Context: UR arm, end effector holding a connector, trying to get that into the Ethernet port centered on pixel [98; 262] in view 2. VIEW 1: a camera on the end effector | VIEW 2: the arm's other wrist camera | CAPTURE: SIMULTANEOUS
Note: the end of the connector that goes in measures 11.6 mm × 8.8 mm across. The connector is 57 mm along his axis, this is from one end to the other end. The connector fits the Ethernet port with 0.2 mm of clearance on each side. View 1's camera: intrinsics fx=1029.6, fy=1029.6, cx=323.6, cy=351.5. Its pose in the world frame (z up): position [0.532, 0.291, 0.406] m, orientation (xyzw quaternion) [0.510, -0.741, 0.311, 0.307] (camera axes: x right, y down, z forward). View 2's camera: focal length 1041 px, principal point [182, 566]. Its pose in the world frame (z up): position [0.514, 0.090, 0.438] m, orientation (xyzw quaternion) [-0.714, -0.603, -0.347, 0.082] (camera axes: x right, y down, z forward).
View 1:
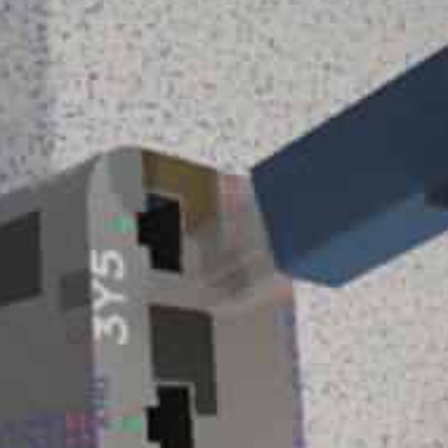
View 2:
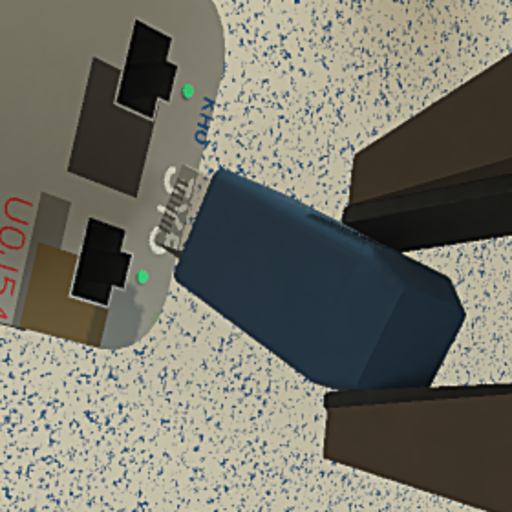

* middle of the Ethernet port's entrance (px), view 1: [165, 233]
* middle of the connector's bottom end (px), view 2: [185, 209]
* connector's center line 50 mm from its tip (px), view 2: [376, 327]
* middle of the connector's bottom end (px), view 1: [208, 278]
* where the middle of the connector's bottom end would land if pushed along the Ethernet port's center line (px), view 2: [136, 205]
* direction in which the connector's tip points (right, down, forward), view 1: [-0.79, 0.38, 0.48]

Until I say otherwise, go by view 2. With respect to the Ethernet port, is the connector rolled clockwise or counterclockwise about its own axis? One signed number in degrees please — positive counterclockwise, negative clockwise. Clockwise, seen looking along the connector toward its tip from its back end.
0
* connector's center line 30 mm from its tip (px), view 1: [384, 177]

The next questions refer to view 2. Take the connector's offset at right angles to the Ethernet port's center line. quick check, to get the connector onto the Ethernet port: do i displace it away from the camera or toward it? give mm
toward the camera, 6.2 mm

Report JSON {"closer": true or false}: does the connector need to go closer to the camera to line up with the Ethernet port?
{"closer": true}
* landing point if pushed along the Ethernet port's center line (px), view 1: [146, 295]
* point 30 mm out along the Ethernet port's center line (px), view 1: [317, 183]
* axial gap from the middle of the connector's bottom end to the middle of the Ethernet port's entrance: 12.9 mm

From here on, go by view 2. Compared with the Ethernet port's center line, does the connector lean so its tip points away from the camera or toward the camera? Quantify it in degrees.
away, 9°

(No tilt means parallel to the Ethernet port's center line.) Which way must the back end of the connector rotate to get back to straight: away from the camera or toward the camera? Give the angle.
Away from the camera, 9°

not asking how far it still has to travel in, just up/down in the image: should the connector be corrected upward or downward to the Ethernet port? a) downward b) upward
a

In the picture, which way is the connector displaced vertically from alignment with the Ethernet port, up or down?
Up
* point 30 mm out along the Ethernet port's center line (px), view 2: [216, 280]
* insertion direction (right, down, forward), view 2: [-0.59, -0.30, 0.75]

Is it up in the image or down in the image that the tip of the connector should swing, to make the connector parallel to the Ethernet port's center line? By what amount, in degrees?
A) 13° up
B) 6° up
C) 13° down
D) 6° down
C

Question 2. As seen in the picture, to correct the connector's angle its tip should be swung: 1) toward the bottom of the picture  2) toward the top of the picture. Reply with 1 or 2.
1
